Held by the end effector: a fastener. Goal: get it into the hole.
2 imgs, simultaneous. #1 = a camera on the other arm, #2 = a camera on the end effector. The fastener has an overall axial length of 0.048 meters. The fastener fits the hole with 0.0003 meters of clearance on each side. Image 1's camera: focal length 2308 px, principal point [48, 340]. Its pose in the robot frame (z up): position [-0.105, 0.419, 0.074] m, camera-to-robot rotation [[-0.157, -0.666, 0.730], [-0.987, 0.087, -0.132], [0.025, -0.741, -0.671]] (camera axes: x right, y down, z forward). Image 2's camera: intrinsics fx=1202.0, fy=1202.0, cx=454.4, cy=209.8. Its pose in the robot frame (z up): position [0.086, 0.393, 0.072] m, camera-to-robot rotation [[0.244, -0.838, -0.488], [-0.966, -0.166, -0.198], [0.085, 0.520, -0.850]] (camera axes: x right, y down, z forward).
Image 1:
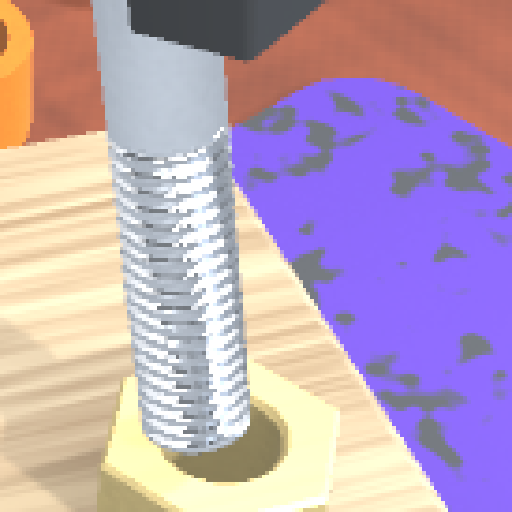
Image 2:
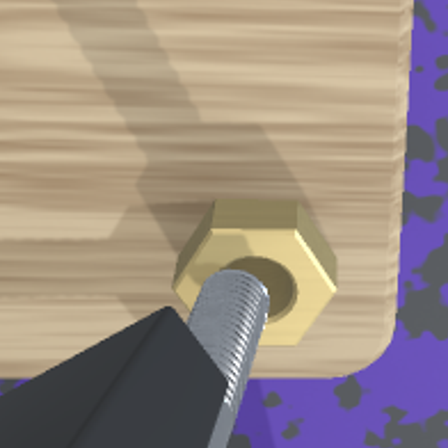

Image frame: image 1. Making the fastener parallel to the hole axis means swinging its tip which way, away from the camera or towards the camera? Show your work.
If it were straight, the fastener would be seen about 46° from end-on
It's seen about 52° from end-on
Its tail end leans 52 - 46 = 6° away from the camera, so its tip points towards the camera
Answer: away
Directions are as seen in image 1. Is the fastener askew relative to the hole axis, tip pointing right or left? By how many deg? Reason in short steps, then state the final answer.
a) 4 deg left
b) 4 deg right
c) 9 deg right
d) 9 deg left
Tip at [196, 420]
20 mm back along its center line: [172, 178]
If it were straight, that would be at [217, 196]
The difference has a component of 46.6 px left
At about 15.59 px/mm, that's 46.6 / 15.59 = 3.0 mm
Its tail end leans asin(3.0 / 20) = 9° that way, so its tip points right
Answer: c
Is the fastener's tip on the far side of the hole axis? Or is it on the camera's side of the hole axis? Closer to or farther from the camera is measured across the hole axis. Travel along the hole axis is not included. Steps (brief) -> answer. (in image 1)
Image 1: tip at [196, 420], hole at [222, 435]
Image 2: tip at [234, 299], hole at [254, 291]
Let g be the gap along the axis, d the offset away from image 1's camera, and s the offset to the right in image 1
s ≈ -1.9 mm
In image 1 it looks 0.8 mm out along the axis: 0.72 g + 0.7 d + 0.01 s = 0.8
In image 2 it looks 1.1 mm out along the axis: 0.58 g - 0.76 d + 0.29 s = 1.1
Solving: g = 1.9 mm, d = -0.7 mm
Answer: camera's side
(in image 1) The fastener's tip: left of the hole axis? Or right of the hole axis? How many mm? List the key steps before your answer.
Tip at [196, 420], hole at [222, 435]
Gap along the axis ≈ 1.9 mm
Pushed straight in, it lands at [194, 439]
Its miss has a component of 27.4 px left
Scale that way ≈ 14.26 px/mm
Offset = 27.4 / 14.26 = 1.9 mm
Answer: 1.9 mm left
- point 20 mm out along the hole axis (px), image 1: [245, 214]
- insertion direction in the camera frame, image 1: [-0.02, 0.74, 0.67]
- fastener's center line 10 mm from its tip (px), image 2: [218, 343]
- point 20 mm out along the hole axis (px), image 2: [243, 409]
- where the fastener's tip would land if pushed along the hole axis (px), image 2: [236, 290]
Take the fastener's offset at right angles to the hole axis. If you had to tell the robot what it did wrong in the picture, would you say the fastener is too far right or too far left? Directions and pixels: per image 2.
I'd say it's too far left.
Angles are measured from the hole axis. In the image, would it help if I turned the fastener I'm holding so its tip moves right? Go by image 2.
No
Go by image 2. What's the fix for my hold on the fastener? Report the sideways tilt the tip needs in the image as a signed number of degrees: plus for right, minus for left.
-6°
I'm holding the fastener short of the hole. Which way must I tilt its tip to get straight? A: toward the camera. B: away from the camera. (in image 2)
A
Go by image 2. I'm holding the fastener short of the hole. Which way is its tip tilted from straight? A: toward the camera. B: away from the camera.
B
